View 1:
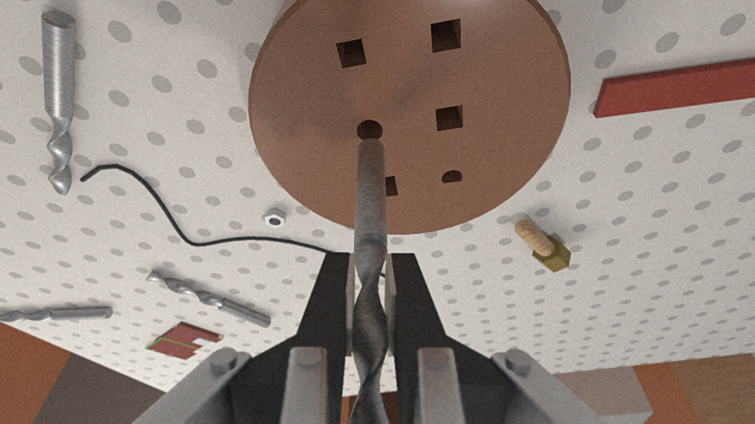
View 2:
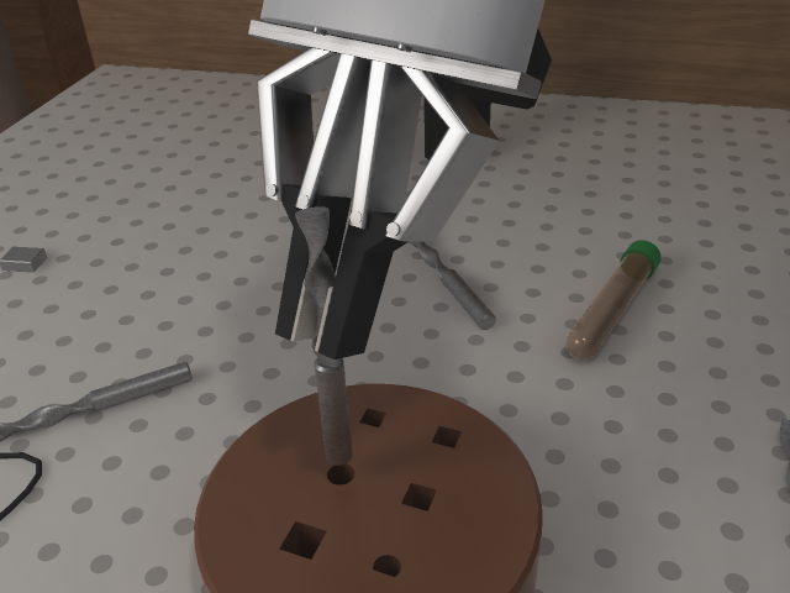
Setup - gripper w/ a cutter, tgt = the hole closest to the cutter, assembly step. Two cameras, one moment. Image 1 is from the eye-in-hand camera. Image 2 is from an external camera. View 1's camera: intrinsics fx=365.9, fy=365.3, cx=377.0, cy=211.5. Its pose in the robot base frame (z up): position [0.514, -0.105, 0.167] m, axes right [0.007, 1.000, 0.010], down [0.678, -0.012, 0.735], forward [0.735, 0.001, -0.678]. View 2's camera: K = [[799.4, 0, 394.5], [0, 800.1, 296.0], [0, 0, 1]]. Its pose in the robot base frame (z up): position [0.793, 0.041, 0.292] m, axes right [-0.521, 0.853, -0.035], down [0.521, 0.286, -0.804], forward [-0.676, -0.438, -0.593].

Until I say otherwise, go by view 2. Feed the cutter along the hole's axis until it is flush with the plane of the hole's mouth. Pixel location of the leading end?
(341, 475)

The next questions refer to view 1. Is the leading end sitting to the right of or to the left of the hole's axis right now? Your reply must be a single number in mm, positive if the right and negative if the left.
0.6

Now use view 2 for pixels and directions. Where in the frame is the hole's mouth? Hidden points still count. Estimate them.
(340, 474)

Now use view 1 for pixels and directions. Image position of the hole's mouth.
(369, 131)

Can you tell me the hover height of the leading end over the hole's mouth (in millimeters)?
11.7 mm

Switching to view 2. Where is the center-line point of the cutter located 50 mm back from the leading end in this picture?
(329, 367)

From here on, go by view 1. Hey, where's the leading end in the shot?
(371, 147)

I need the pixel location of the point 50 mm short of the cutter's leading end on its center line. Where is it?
(370, 237)

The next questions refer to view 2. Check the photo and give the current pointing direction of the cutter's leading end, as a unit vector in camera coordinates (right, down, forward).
[0.04, 0.80, 0.59]

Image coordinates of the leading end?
(339, 456)

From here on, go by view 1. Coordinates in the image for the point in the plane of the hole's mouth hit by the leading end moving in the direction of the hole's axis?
(371, 132)
